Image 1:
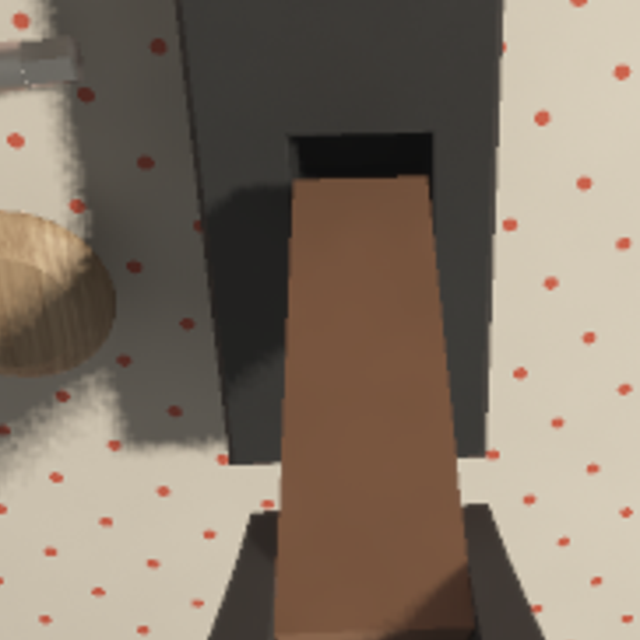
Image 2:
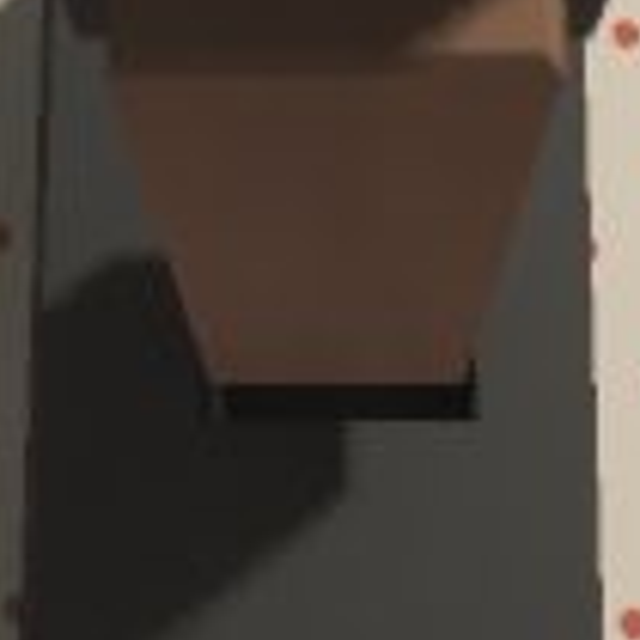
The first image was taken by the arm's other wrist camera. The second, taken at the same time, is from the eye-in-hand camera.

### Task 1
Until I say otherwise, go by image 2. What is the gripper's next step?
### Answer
It's lined up and straight, so push it straight in.
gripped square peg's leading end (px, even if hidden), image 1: (362, 232)
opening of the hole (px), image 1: (361, 199)
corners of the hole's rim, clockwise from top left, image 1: (286, 137), (432, 134), (431, 256), (295, 260)
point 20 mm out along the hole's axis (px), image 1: (363, 257)
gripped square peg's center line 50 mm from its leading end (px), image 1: (367, 406)
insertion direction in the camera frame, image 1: [-0.06, -0.64, 0.77]
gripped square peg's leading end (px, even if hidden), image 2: (336, 263)
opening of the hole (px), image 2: (337, 286)
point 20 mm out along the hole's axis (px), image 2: (338, 244)
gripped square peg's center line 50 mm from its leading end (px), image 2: (336, 129)
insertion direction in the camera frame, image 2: [0.00, 0.30, 0.96]
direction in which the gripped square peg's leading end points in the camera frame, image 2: [0.00, 0.29, 0.96]
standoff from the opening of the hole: 11.7 mm
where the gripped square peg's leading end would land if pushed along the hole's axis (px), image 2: (336, 286)
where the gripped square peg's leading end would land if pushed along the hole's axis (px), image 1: (361, 199)

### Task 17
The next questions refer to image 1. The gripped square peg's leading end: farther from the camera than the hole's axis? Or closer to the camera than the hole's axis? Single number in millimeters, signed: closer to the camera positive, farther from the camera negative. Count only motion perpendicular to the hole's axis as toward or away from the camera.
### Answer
0.0
